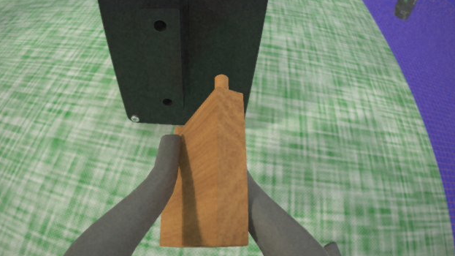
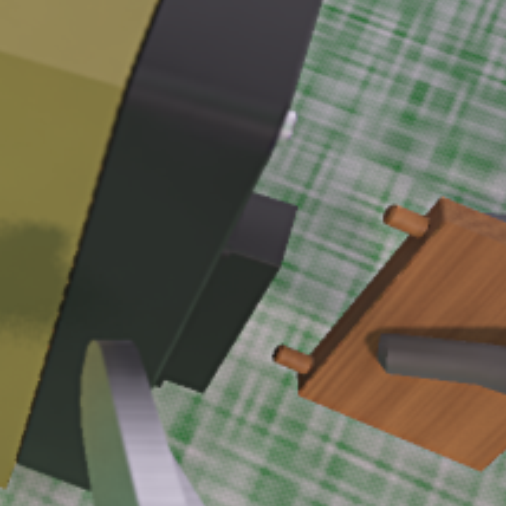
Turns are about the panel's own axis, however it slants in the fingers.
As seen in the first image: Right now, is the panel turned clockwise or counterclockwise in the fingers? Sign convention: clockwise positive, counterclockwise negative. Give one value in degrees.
22
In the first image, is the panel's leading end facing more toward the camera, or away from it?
Away
